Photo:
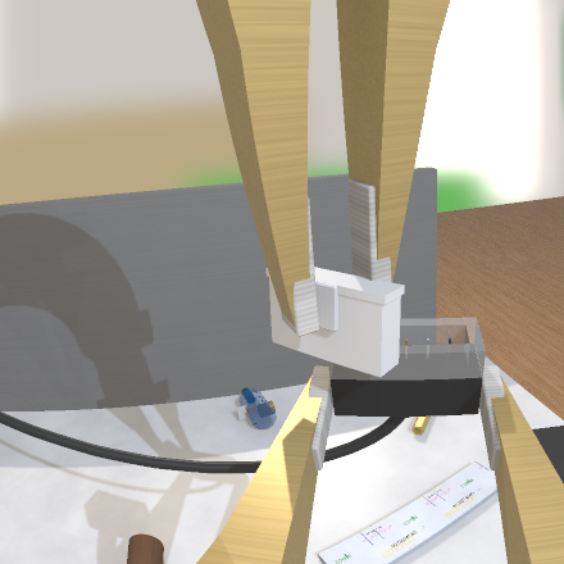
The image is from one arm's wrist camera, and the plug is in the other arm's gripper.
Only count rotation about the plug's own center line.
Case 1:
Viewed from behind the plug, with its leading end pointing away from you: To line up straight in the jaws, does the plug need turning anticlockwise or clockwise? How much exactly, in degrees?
clockwise, 26°
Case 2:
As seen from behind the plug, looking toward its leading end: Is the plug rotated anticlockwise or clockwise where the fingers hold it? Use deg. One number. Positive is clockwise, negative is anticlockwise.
-26
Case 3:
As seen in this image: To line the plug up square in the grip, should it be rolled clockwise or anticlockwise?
clockwise
